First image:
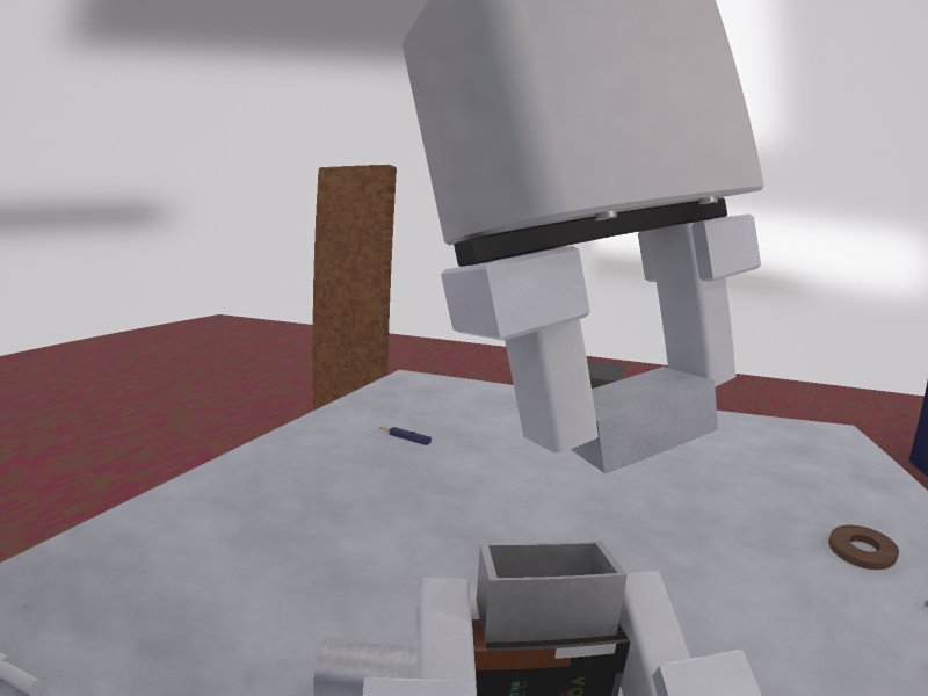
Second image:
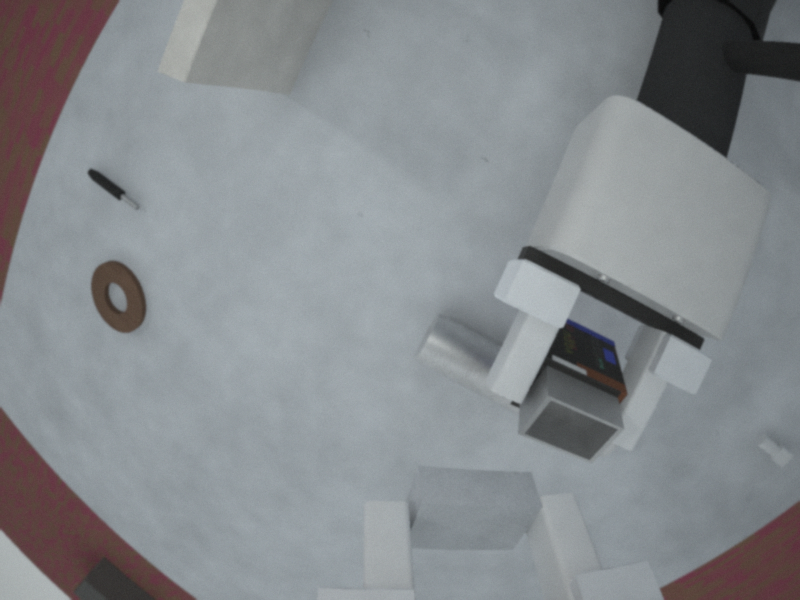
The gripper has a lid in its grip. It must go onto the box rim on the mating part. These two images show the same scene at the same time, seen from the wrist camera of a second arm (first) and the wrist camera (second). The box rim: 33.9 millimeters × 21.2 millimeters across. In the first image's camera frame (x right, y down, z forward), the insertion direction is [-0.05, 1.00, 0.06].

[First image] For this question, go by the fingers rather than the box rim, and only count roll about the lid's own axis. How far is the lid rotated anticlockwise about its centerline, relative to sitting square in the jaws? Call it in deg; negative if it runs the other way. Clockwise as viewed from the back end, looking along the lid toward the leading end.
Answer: -8
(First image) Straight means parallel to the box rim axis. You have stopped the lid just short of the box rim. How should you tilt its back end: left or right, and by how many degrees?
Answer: Right, 12°
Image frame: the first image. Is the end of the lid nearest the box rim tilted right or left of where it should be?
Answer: right
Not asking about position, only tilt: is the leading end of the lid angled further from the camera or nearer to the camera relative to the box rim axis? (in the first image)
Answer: further
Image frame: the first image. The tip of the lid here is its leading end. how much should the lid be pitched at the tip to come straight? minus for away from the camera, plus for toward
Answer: +11°
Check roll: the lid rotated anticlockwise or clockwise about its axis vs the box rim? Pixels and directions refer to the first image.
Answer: anticlockwise
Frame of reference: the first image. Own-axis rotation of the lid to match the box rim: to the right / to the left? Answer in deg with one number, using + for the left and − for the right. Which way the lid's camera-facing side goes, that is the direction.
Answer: +9
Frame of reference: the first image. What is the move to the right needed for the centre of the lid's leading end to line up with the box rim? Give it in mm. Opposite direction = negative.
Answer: -20.5
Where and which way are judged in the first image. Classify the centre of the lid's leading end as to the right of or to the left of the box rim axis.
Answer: right
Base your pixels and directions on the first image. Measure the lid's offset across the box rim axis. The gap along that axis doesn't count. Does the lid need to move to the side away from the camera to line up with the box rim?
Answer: No
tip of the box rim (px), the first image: (550, 559)
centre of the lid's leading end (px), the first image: (640, 438)
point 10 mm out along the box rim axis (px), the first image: (554, 523)
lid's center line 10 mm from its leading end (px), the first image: (636, 406)
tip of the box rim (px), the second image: (571, 432)
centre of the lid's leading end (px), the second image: (465, 493)
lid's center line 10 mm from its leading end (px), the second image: (469, 517)
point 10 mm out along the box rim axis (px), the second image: (572, 451)
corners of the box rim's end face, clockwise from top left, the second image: (547, 395), (624, 429), (591, 463), (517, 433)
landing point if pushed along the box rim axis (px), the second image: (475, 438)
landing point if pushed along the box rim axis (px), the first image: (629, 525)
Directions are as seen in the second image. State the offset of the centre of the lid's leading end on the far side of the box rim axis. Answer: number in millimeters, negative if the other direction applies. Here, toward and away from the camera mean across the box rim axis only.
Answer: +4.3
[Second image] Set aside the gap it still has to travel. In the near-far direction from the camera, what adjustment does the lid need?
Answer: Move it nearer the camera.
